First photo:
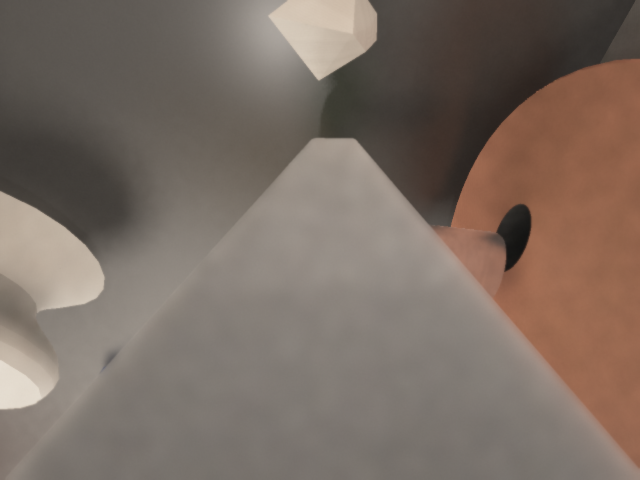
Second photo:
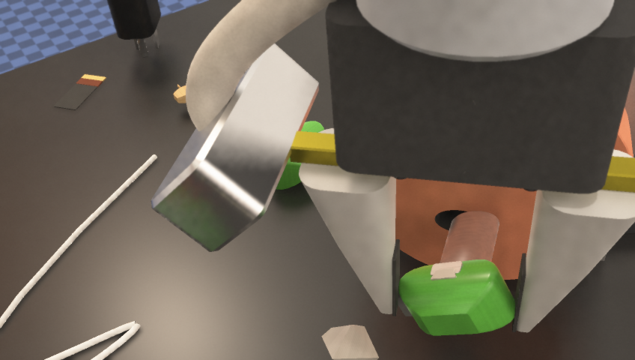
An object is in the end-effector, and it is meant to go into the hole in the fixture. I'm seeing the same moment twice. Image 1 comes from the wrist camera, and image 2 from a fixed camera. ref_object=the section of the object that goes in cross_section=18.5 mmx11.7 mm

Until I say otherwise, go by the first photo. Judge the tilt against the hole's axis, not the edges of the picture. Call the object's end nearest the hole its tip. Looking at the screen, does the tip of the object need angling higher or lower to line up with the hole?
Higher
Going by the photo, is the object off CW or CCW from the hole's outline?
It's off 25° CCW.
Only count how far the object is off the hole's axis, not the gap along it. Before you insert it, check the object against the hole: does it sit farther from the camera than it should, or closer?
Farther
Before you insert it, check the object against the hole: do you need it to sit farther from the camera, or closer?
Closer
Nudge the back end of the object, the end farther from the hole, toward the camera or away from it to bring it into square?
Away from it
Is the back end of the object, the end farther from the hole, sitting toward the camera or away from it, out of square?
Toward the camera
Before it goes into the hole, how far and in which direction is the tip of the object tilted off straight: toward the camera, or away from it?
3° away from the camera
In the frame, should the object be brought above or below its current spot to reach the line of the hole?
Above
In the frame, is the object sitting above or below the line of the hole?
Below
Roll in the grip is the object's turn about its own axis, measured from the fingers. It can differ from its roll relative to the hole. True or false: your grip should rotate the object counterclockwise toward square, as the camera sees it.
False
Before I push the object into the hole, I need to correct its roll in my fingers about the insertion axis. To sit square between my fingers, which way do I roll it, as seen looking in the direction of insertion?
Clockwise
